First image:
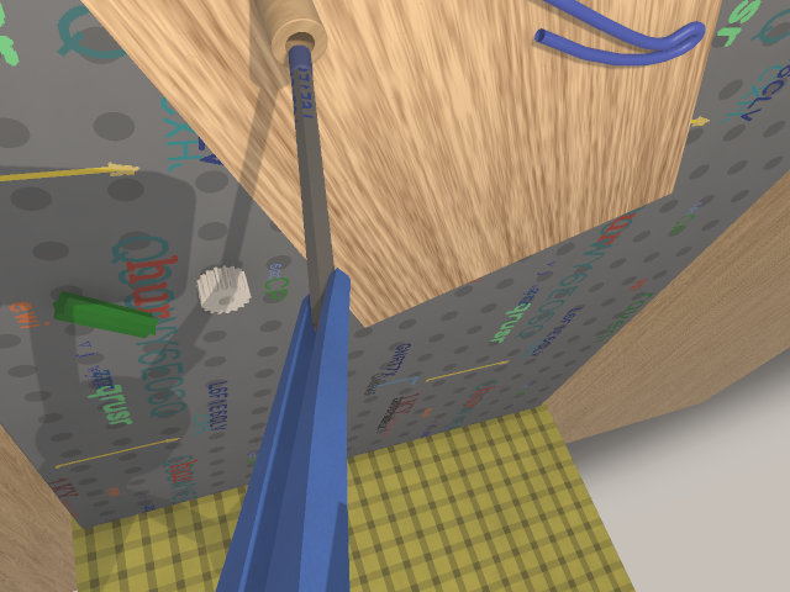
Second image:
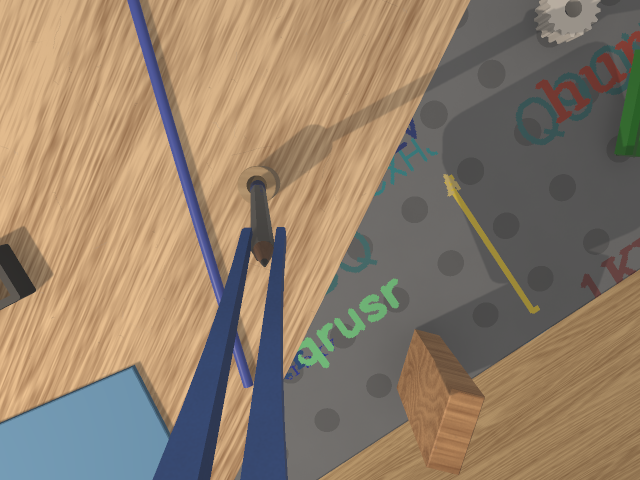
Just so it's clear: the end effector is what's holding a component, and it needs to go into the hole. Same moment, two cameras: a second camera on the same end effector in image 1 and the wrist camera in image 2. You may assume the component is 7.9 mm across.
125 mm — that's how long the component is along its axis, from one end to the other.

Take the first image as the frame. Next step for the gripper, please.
Swing the component's rear end 10 degrees right and 4 degrees to the far side, pivoting on its leading end. Move the component 1.2 mm right. Then push it straight in.
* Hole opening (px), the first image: (300, 45)
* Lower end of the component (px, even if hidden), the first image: (299, 52)
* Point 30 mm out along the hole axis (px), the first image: (322, 102)
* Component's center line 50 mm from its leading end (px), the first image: (309, 156)
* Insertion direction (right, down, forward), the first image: [-0.32, -0.83, 0.45]
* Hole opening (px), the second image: (256, 185)
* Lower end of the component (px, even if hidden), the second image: (257, 187)
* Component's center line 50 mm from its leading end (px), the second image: (259, 208)
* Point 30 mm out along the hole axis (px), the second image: (249, 187)
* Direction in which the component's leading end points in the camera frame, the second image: [-0.13, -0.29, 0.95]
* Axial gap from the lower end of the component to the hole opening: 3.6 mm
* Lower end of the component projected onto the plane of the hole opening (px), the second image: (258, 186)
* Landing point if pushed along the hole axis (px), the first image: (296, 45)
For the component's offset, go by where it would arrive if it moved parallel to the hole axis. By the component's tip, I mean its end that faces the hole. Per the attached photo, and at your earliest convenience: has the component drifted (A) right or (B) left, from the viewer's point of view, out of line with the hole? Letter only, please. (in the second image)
A
